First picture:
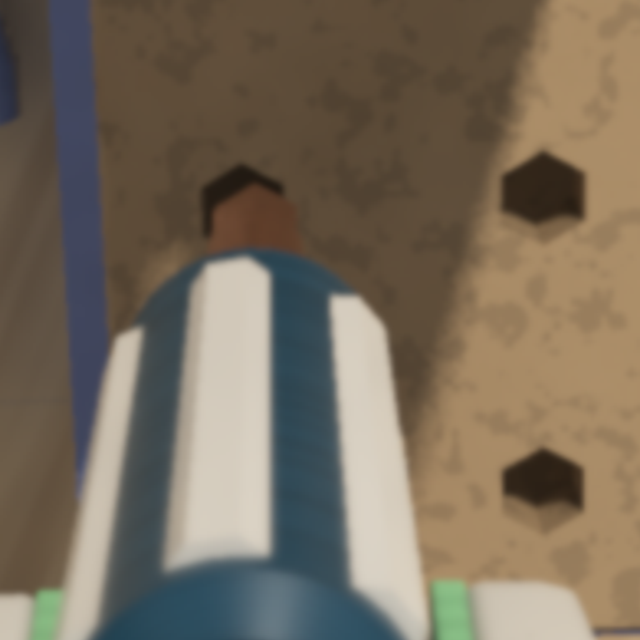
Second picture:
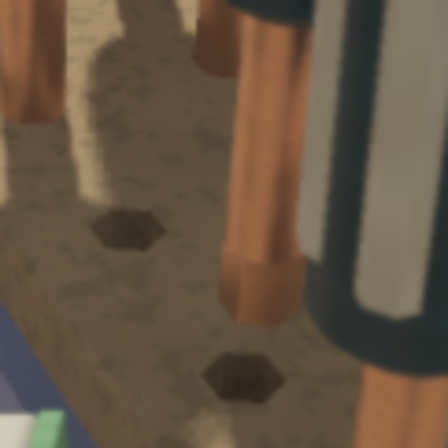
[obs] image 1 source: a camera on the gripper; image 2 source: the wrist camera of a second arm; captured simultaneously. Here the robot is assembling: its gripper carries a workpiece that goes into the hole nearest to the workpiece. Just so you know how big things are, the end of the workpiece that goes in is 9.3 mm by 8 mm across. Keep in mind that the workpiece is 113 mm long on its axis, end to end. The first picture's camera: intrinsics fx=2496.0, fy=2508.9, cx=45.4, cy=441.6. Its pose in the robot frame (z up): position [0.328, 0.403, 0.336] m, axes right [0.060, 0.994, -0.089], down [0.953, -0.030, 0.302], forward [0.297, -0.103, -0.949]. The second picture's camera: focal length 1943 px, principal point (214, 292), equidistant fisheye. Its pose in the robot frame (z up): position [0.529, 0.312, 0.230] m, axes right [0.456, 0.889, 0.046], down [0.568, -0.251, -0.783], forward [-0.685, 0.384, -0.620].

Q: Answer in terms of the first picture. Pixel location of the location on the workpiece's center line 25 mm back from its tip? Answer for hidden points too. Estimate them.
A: (254, 303)

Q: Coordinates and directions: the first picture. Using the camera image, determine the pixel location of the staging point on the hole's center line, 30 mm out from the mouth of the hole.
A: (238, 281)

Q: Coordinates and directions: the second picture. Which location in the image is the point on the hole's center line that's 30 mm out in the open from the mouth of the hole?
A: (259, 162)

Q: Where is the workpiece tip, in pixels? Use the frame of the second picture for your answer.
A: (258, 305)

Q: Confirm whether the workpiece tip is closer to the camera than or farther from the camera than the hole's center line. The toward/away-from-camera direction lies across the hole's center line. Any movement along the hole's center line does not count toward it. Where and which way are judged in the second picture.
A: Farther

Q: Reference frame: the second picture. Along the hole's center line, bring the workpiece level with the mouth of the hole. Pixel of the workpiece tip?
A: (253, 372)

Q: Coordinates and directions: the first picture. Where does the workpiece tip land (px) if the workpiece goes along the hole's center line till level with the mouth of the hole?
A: (257, 206)

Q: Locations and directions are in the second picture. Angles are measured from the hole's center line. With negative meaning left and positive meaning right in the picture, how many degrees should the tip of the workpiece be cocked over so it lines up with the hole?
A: 2°

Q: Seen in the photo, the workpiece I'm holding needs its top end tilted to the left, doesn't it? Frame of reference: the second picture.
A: Yes

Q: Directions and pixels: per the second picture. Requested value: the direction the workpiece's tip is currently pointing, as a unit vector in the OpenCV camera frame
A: [-0.07, 0.76, 0.65]

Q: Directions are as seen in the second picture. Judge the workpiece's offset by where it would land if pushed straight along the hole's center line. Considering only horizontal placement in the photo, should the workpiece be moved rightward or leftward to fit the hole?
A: It should be moved leftward.

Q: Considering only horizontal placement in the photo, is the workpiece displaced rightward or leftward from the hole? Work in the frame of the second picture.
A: It's displaced rightward.

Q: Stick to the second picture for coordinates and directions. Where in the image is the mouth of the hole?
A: (243, 377)

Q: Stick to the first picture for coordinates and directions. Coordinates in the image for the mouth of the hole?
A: (242, 210)

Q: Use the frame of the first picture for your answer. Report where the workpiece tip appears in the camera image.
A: (256, 227)

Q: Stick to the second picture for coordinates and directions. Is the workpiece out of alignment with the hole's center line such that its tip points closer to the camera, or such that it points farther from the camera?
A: Farther

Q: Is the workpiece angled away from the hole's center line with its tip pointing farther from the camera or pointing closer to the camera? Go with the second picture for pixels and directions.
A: Farther

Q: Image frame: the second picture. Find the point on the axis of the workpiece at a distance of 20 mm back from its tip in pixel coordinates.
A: (274, 163)
